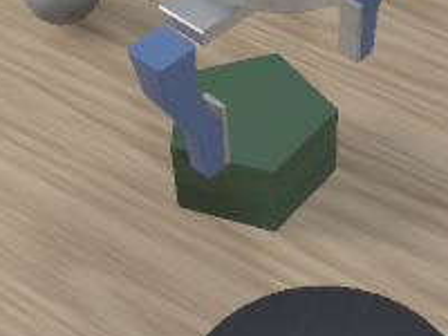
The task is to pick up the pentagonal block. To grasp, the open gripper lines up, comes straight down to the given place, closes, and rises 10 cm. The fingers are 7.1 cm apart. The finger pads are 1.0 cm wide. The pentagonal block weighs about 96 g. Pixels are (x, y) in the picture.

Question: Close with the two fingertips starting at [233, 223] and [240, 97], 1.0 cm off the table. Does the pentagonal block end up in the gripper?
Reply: Yes.
